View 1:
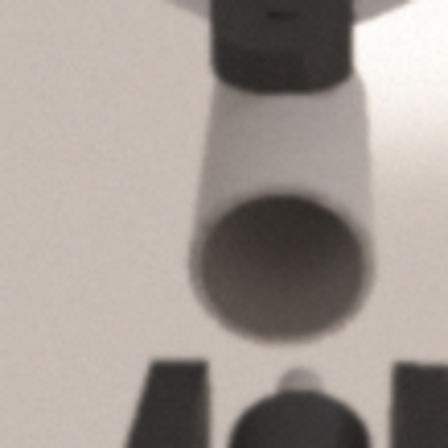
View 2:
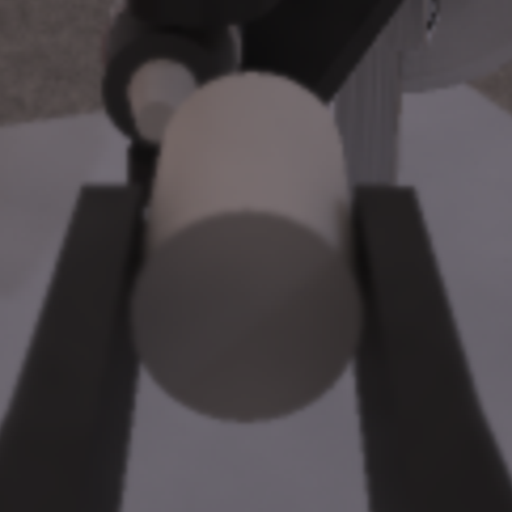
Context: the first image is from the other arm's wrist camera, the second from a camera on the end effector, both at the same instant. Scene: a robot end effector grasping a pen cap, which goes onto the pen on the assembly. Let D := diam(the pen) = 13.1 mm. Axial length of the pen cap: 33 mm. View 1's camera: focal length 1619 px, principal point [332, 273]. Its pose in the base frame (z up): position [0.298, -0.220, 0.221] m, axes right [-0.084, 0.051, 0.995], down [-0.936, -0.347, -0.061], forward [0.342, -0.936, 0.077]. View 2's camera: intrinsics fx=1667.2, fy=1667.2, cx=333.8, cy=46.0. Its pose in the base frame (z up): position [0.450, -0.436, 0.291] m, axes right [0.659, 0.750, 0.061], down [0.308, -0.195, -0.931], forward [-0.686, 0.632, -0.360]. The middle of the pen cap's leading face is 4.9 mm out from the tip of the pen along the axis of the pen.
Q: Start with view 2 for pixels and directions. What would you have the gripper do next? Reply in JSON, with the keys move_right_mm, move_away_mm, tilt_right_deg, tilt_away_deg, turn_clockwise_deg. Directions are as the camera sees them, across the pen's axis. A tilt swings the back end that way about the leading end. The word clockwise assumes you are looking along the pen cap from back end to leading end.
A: {"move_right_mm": -8.8, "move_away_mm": -0.9, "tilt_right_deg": 0, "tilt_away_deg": 0, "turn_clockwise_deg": 0}
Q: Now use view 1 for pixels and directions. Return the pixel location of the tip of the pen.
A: [300, 386]
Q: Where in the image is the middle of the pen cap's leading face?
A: [282, 268]
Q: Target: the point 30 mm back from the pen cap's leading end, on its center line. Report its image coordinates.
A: [289, 119]
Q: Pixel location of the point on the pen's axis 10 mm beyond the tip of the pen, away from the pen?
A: [301, 323]
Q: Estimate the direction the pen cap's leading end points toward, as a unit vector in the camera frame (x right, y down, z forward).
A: [0.00, 0.50, -0.86]
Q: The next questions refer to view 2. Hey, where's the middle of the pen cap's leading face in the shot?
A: [252, 158]
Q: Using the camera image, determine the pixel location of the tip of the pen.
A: [157, 122]
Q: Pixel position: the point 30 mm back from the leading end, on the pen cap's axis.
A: [247, 299]
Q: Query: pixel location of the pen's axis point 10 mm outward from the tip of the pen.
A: [150, 159]
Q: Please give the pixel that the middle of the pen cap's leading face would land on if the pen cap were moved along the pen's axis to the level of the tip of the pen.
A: [252, 140]
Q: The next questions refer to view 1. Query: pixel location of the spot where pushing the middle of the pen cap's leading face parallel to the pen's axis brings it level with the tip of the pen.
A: [281, 298]
